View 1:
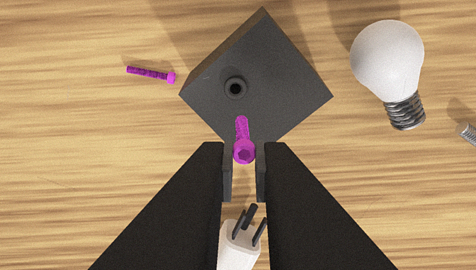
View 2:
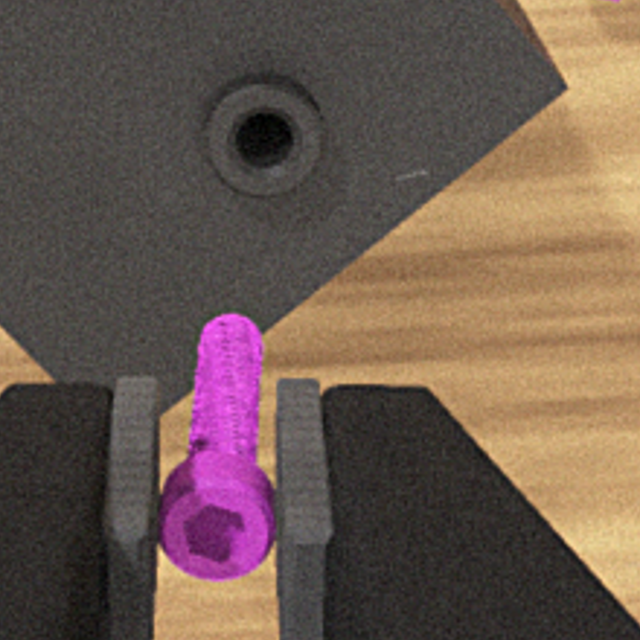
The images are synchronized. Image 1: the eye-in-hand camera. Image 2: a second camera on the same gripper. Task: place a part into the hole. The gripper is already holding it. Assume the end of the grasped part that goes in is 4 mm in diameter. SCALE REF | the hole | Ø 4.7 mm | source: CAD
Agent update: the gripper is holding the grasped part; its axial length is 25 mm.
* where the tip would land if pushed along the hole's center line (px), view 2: (229, 155)
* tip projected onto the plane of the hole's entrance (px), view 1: (242, 87)
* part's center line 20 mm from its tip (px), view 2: (219, 490)
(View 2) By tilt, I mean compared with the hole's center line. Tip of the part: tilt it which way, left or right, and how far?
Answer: 2° to the left
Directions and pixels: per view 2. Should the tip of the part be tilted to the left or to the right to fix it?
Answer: The tip should be tilted to the left.
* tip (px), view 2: (231, 341)
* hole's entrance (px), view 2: (264, 143)
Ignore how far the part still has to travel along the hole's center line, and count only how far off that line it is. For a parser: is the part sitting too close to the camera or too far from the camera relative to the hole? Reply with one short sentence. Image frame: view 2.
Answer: It is too far from the camera.
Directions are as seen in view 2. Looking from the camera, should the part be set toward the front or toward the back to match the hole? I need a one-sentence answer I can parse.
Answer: It should be set toward the front.
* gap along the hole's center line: 38.2 mm
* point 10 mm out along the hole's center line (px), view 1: (234, 96)
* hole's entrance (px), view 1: (235, 89)
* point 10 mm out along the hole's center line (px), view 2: (267, 183)
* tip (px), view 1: (241, 120)
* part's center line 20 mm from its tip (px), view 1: (243, 147)
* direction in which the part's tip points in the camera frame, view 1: [-0.02, -0.40, 0.91]
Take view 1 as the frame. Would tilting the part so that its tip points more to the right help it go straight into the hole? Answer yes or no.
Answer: yes
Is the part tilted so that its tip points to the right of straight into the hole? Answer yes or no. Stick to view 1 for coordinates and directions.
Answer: no
